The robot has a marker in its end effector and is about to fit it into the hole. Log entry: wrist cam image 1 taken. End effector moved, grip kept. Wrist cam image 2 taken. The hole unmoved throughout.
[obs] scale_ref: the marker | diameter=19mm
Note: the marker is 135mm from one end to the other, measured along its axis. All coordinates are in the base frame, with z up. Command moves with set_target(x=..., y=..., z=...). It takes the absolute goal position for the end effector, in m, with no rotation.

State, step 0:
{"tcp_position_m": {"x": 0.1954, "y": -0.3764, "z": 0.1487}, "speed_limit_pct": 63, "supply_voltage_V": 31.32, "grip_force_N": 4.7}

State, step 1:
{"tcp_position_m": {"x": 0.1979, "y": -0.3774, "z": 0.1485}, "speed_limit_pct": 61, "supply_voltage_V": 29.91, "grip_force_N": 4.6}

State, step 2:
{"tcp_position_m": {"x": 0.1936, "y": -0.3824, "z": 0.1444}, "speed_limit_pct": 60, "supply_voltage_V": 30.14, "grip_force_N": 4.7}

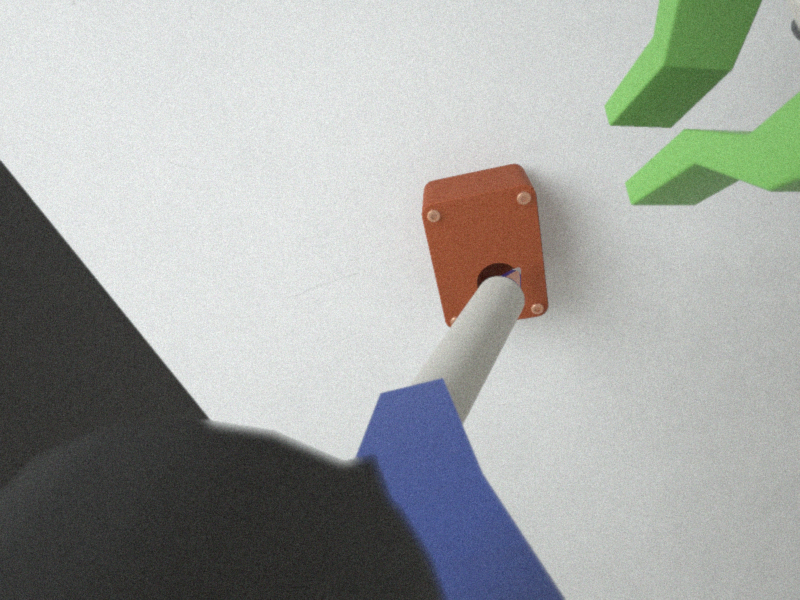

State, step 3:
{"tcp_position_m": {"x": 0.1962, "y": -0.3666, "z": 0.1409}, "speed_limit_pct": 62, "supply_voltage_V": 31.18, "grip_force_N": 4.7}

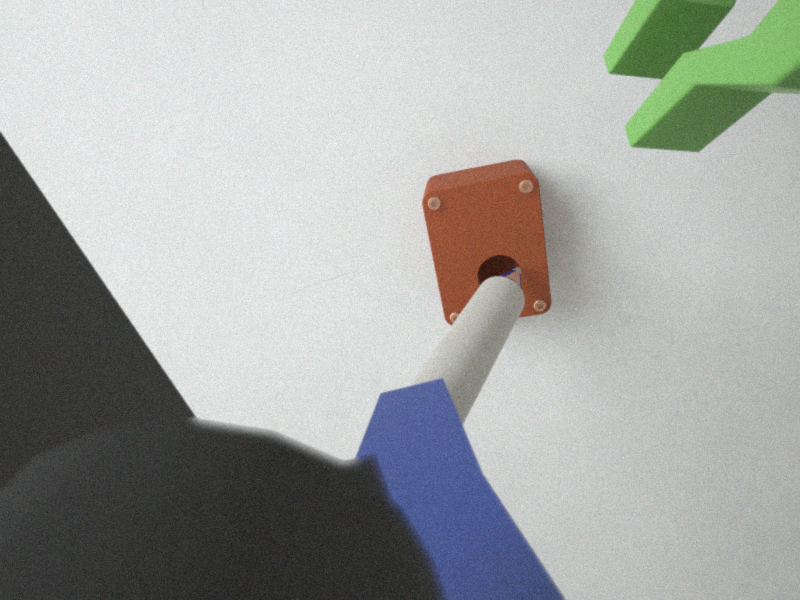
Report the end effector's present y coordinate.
-0.3666 m

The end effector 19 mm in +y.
set_target(x=0.1962, y=-0.3476, z=0.1409)
